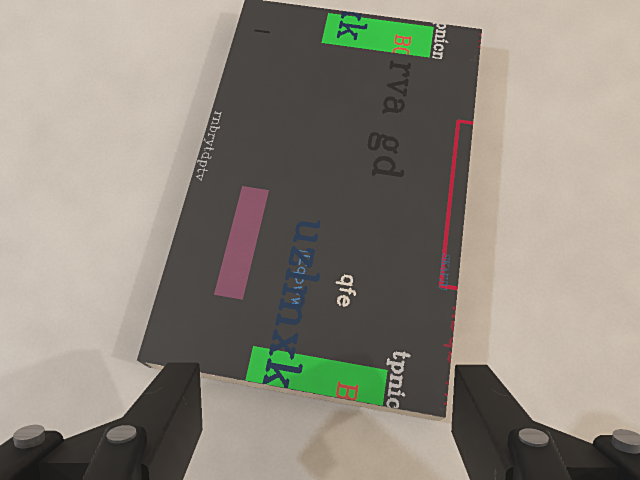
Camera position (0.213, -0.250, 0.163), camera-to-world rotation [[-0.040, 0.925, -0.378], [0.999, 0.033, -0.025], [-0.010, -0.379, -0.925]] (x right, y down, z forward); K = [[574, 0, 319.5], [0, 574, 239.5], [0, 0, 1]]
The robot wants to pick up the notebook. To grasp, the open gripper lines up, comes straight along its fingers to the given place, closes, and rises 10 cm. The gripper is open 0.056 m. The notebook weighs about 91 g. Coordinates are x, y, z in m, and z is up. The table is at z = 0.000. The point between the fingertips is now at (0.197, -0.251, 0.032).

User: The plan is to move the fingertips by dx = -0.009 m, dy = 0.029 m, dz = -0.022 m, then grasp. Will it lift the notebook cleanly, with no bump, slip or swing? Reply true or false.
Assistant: false

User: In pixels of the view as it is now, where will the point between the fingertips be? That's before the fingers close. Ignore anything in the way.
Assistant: (439, 379)

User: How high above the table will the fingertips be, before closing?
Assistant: 0.010 m

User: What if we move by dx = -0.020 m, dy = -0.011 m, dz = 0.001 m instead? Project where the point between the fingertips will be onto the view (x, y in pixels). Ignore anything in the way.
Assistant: (284, 307)
